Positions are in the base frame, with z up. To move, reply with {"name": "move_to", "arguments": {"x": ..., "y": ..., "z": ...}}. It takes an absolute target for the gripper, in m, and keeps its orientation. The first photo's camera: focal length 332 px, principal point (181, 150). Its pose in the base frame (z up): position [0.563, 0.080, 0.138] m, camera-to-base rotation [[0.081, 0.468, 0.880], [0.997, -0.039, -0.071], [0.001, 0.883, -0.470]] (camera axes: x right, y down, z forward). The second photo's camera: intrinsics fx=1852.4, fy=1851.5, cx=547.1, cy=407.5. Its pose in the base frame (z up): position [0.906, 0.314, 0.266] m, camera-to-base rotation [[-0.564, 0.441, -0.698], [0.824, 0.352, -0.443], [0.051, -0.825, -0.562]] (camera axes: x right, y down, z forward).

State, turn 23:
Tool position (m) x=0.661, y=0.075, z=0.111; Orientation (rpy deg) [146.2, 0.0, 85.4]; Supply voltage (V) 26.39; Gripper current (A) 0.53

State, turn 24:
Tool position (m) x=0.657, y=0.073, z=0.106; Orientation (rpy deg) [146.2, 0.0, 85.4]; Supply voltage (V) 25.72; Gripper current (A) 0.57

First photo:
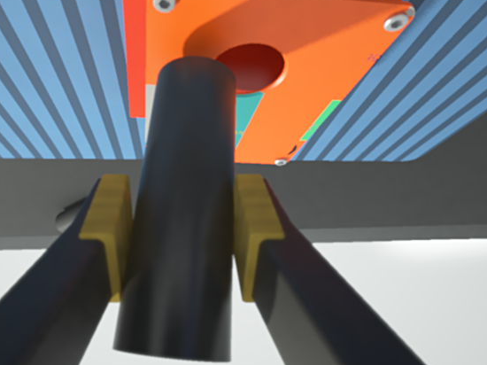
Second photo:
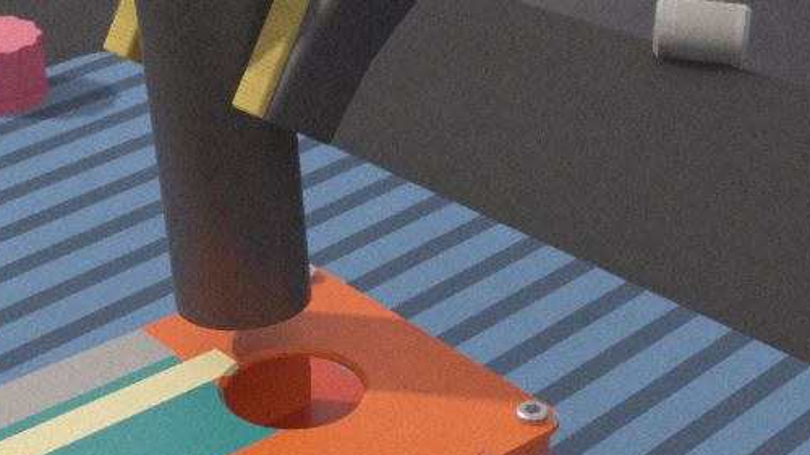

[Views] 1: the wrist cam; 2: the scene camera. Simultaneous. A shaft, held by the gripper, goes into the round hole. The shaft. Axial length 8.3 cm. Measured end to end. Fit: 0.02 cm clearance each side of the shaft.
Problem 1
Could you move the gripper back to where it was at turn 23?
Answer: {"name": "move_to", "arguments": {"x": 0.661, "y": 0.075, "z": 0.111}}
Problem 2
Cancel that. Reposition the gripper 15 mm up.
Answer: {"name": "move_to", "arguments": {"x": 0.657, "y": 0.073, "z": 0.121}}
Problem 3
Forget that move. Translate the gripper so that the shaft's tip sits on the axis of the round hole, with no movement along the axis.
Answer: {"name": "move_to", "arguments": {"x": 0.664, "y": 0.093, "z": 0.106}}
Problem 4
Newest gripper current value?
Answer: 0.57 A
